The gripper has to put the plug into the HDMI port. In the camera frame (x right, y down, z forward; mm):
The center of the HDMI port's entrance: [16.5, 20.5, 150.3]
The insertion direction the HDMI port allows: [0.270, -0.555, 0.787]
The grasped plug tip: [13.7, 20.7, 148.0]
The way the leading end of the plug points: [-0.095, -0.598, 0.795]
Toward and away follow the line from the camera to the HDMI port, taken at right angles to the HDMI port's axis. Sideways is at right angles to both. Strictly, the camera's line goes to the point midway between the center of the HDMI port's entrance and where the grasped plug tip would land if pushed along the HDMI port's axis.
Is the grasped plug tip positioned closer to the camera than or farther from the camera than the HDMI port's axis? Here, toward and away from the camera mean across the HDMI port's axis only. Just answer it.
closer
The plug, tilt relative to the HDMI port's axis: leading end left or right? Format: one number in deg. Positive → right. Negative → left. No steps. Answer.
-21
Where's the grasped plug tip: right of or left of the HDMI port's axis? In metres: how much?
0.0023 m left
